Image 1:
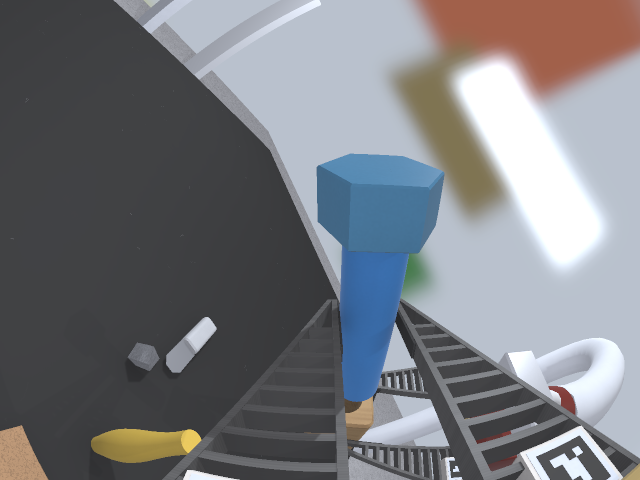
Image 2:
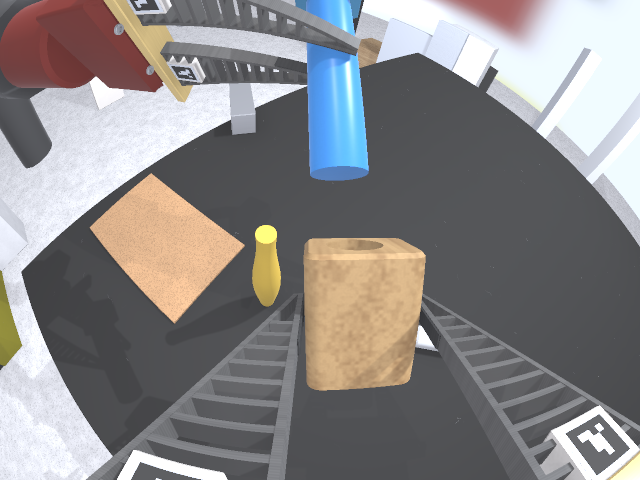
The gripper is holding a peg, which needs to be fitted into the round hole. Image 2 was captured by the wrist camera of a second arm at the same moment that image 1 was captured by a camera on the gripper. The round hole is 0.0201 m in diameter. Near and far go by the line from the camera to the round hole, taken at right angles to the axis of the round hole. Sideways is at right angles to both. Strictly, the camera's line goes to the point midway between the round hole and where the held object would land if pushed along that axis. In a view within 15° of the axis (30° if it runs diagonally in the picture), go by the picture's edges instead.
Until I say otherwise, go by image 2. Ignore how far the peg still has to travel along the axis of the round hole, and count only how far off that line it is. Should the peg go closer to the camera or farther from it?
Farther

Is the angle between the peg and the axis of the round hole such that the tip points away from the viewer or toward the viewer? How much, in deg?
Toward, 10.3°

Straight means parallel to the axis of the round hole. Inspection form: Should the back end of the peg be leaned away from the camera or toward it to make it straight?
The back end should be leaned 10.3° toward the camera.

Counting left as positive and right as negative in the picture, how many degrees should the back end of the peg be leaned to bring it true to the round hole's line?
-2.9°

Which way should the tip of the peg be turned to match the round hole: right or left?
Left
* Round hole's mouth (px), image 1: [344, 397]
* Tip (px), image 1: [356, 383]
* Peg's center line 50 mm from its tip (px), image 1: [368, 309]
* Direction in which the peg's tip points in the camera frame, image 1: [0.01, 0.86, 0.51]
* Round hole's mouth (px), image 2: [354, 244]
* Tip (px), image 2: [339, 174]
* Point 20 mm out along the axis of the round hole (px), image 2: [355, 186]
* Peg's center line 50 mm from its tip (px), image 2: [332, 55]
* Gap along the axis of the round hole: 24.1 mm
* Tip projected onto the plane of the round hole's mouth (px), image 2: [339, 244]
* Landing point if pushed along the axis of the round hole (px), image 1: [344, 405]
